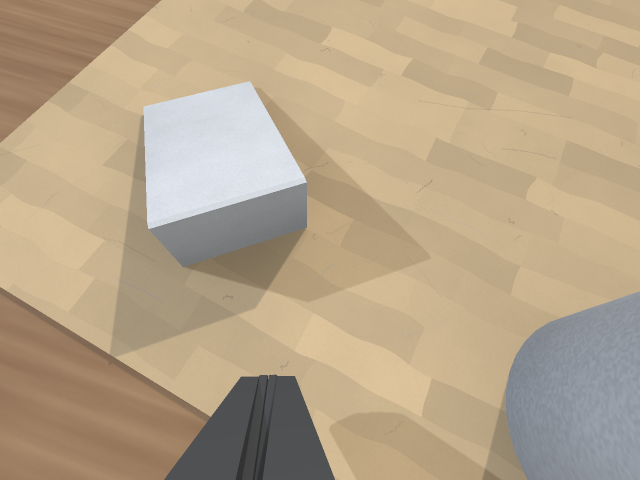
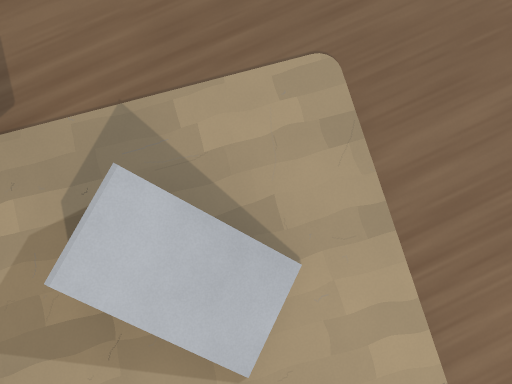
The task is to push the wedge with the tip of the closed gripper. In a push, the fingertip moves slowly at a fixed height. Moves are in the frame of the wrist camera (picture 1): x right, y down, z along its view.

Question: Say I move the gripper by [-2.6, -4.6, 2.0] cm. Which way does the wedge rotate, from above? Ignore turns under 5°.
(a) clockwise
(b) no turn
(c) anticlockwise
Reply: a
